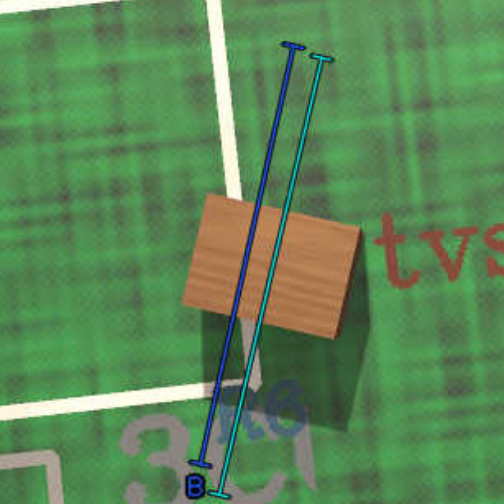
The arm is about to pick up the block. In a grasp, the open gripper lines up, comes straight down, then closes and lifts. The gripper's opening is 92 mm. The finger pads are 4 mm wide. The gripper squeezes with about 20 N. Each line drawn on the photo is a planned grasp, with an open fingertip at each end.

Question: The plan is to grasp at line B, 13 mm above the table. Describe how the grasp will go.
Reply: It's held firmly, and lifts cleanly.
